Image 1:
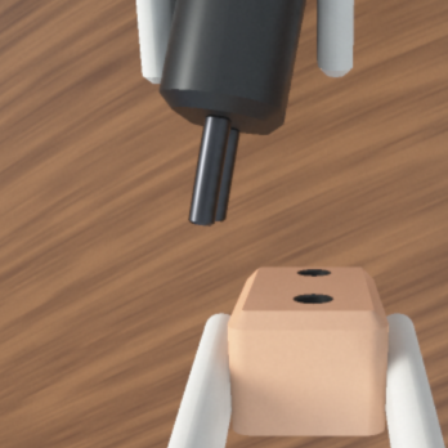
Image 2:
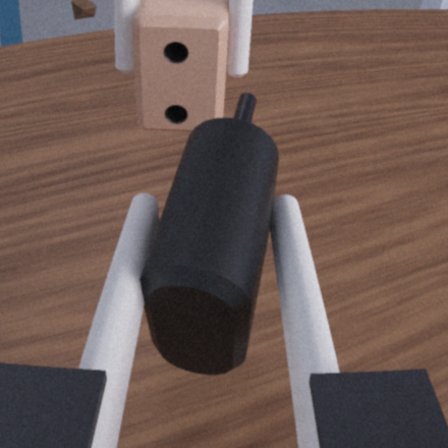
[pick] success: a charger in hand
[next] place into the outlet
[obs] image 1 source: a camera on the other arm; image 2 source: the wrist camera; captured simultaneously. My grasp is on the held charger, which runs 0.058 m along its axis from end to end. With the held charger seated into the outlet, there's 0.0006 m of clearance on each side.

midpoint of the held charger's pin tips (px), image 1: [208, 222]
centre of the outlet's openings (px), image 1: [313, 284]
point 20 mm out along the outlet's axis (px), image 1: [313, 166]
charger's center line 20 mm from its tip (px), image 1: [226, 110]
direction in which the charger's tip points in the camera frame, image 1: [-0.17, 0.96, 0.22]
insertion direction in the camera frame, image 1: [0.00, 0.94, 0.33]
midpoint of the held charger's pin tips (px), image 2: [246, 127]
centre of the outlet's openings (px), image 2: [176, 84]
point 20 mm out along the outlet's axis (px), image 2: [168, 130]
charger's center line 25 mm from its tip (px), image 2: [227, 202]
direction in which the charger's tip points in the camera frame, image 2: [0.19, -0.76, 0.62]
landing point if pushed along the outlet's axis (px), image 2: [245, 105]
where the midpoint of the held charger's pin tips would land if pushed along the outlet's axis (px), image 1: [210, 278]
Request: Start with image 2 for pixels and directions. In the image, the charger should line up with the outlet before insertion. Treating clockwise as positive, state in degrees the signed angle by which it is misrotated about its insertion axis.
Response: -2°
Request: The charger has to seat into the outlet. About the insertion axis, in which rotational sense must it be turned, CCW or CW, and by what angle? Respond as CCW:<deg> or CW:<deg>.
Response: CW:2
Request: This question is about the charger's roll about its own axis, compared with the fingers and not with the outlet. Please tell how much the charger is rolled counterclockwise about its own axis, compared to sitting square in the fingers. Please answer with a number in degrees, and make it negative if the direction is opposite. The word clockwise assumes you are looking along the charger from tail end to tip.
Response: 0
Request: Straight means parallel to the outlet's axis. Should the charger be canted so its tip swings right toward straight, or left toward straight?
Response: Left
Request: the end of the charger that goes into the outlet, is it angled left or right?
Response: right
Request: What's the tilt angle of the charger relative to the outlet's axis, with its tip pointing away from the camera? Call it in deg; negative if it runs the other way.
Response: -7
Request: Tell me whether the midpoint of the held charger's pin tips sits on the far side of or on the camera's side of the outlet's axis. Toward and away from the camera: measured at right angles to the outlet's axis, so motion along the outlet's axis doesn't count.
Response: far side
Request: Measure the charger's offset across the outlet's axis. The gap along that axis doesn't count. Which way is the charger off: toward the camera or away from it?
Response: Away from the camera, 5.1 mm.
